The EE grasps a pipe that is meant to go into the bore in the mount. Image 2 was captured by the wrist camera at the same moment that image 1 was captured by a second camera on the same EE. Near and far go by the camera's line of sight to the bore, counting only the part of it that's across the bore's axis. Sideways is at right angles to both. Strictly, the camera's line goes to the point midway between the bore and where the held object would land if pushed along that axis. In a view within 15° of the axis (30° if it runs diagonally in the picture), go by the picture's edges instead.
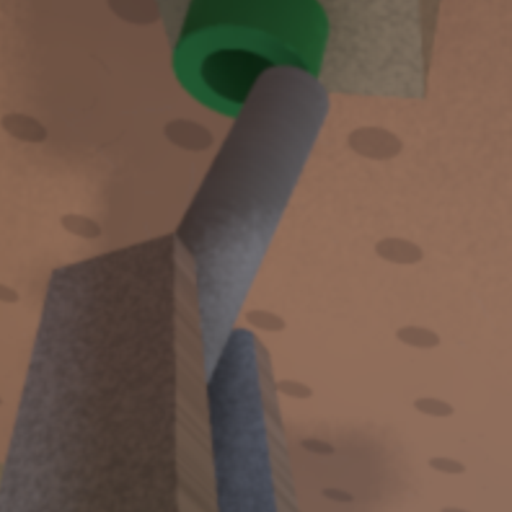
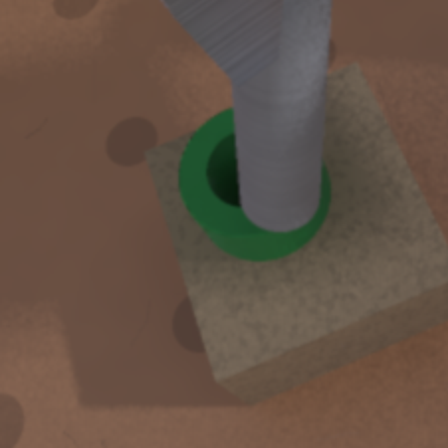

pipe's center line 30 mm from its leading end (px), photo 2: (278, 64)
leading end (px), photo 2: (280, 196)
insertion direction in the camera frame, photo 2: [0.17, 0.48, 0.86]
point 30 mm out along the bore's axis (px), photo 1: (194, 244)
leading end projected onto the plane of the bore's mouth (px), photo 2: (287, 210)
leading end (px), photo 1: (291, 97)
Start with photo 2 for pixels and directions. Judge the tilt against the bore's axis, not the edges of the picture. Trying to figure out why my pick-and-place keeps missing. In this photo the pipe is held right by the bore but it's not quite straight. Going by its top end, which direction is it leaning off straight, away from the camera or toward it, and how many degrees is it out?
Away from the camera, 3°
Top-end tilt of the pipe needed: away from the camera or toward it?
The top end needs tilting 3° toward the camera.
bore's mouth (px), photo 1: (242, 77)
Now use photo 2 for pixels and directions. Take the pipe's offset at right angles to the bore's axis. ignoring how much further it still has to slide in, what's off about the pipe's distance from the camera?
it's too close
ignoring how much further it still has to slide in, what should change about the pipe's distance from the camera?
make it farther
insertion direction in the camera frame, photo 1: [0.26, -0.77, 0.59]
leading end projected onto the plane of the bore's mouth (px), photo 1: (299, 67)
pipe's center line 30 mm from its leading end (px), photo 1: (221, 240)
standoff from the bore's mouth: 5.8 mm
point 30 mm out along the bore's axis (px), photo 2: (193, 72)
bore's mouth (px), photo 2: (247, 167)
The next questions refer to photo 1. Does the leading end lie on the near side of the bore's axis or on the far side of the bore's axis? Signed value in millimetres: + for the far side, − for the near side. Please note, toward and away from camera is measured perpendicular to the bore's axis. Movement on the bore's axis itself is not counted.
-5.8
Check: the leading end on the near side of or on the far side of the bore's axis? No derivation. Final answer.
near side
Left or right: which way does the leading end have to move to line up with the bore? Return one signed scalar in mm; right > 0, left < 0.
-7.8
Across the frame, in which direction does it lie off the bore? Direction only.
right
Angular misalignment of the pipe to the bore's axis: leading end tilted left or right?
right
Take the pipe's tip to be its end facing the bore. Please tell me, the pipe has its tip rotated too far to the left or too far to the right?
Too far to the right.
